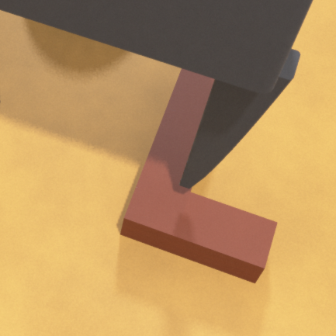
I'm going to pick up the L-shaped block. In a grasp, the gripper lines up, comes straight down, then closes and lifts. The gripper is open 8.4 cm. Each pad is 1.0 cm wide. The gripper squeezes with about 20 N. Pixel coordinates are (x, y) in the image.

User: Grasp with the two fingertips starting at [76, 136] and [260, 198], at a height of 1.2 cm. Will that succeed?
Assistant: Yes
